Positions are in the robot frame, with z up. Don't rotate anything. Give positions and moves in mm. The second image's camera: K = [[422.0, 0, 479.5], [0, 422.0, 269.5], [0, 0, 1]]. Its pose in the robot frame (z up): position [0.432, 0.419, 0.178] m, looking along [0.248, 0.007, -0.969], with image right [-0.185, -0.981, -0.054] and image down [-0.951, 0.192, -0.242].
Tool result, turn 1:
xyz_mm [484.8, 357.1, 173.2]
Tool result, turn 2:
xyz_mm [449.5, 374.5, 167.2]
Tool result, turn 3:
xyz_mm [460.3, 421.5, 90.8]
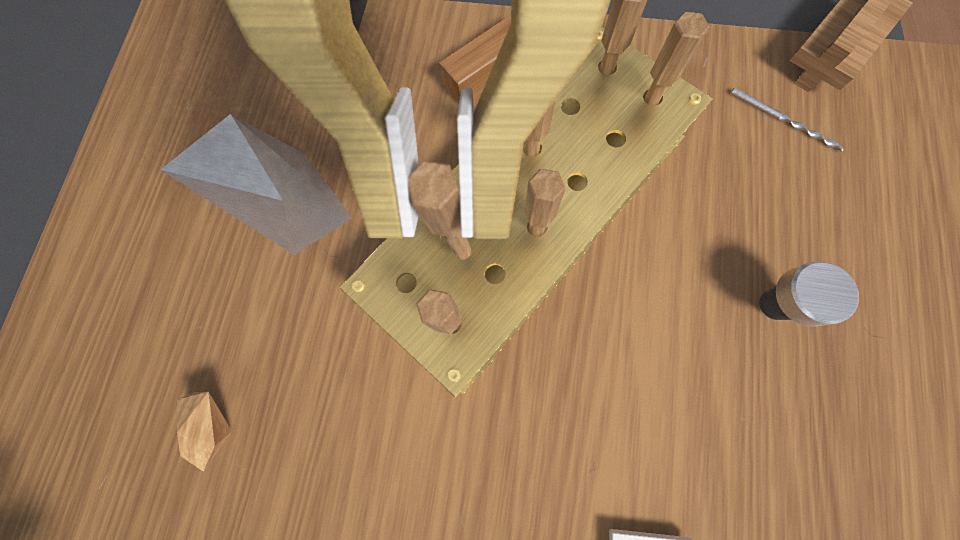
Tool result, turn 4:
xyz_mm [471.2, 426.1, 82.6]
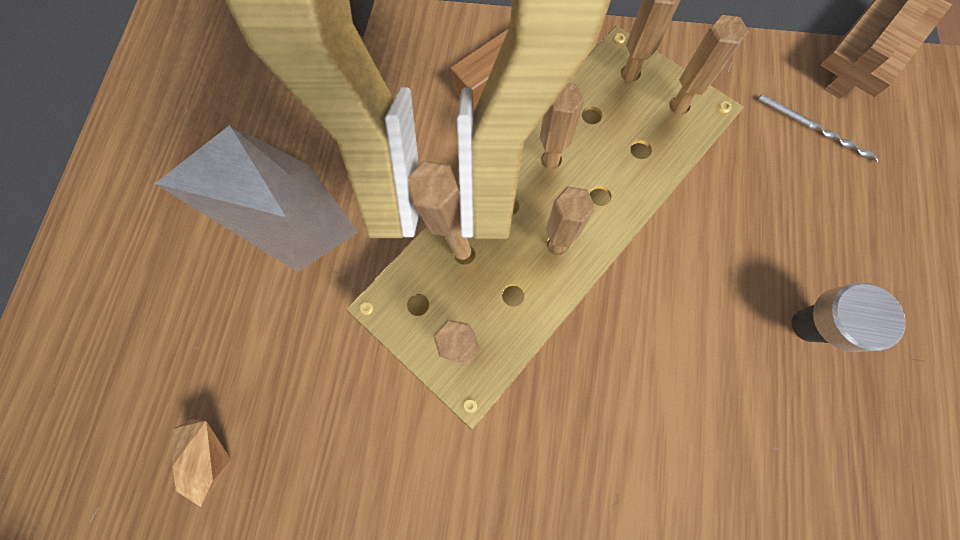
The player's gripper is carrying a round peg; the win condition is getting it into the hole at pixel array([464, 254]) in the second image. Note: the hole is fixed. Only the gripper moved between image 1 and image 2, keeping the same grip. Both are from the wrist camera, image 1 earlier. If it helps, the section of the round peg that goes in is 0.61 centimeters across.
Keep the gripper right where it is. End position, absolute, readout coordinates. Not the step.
[471.2, 426.1, 82.6]
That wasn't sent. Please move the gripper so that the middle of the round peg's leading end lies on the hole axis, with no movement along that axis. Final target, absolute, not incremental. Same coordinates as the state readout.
[470.8, 425.7, 82.6]
